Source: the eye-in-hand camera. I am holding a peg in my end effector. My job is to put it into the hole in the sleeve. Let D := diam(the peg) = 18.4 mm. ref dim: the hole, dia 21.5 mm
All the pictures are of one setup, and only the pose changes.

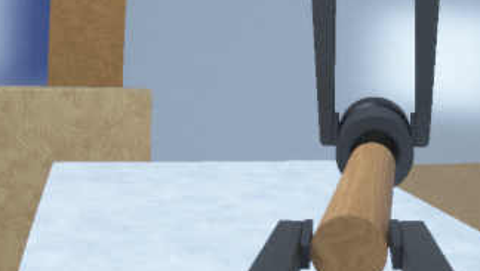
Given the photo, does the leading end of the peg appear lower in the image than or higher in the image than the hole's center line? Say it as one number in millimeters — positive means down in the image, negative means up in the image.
-2.2

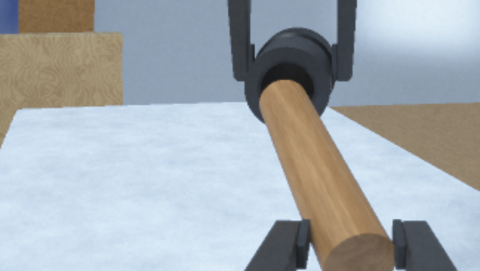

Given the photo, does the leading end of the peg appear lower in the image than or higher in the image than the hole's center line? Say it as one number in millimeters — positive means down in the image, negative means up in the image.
1.9

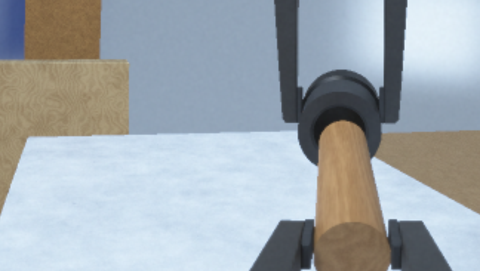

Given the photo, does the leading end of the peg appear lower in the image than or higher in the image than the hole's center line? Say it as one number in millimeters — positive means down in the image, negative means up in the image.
1.4

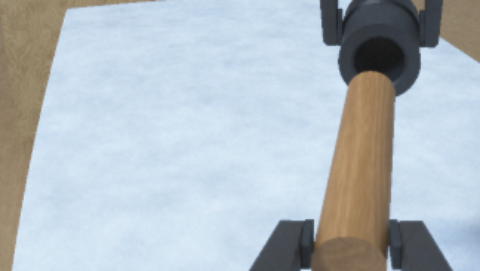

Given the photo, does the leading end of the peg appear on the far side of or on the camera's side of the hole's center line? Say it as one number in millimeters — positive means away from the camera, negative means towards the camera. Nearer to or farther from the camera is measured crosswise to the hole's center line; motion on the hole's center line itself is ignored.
2.5

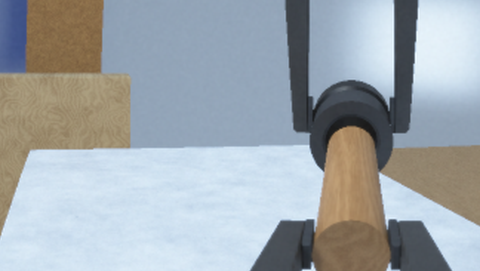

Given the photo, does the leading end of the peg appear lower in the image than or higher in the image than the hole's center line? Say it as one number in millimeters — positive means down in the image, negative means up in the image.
0.0
